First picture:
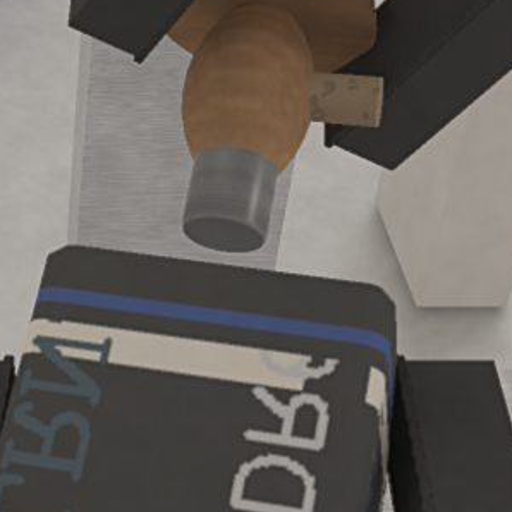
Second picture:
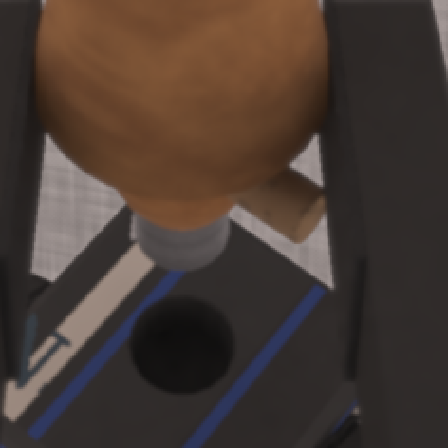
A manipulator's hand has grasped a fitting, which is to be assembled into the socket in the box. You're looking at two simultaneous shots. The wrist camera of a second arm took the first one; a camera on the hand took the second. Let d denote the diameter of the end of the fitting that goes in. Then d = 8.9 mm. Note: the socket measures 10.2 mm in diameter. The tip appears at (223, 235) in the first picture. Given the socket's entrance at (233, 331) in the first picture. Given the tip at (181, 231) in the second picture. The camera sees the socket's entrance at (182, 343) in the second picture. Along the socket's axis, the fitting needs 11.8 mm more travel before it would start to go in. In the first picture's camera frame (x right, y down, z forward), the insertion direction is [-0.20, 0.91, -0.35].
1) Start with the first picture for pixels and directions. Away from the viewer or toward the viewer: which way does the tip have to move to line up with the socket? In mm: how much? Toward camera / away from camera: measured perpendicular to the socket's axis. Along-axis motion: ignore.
5.1 mm toward

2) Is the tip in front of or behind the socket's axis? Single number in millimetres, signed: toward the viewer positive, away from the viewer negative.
-5.1

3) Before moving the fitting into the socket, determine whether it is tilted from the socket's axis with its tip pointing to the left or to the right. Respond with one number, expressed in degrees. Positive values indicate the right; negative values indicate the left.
1

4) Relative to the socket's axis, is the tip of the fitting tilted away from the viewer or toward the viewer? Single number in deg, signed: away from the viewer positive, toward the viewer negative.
0
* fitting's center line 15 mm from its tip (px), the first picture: (246, 108)
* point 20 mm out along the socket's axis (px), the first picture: (271, 149)
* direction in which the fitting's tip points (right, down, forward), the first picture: [-0.17, 0.92, -0.35]
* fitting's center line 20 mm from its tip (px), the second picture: (182, 112)
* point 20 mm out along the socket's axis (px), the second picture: (188, 244)
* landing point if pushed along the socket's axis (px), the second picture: (178, 289)
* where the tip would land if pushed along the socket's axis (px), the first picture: (200, 342)

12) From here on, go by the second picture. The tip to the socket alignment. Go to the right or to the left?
right
